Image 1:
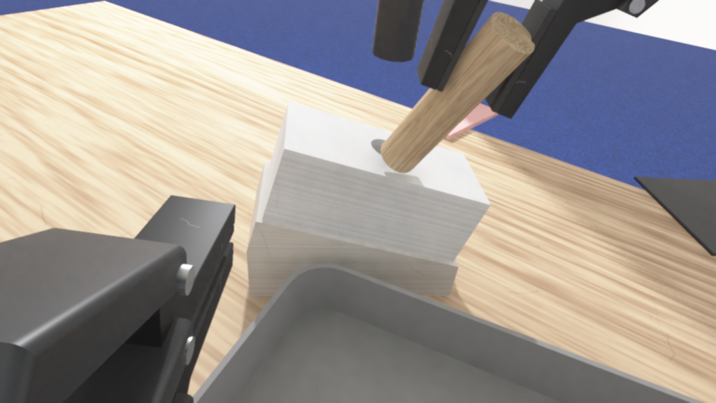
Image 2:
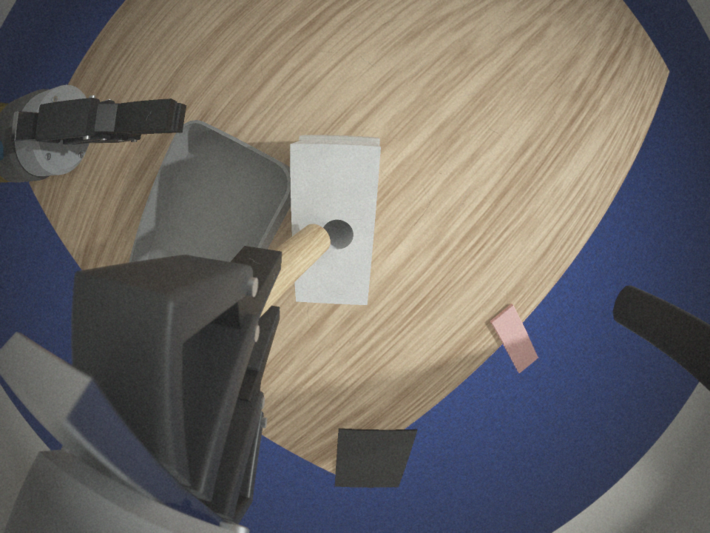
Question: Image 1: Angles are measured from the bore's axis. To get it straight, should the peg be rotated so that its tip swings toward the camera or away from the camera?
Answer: Toward the camera
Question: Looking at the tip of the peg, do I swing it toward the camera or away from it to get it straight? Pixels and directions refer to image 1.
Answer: Toward
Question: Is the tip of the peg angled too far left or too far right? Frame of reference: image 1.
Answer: Too far left
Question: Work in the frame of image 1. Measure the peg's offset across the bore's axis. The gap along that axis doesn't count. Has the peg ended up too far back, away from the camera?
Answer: No
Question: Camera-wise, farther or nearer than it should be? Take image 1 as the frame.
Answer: Nearer
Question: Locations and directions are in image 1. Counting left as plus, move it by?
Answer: 5 mm
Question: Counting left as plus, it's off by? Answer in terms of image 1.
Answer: -5 mm
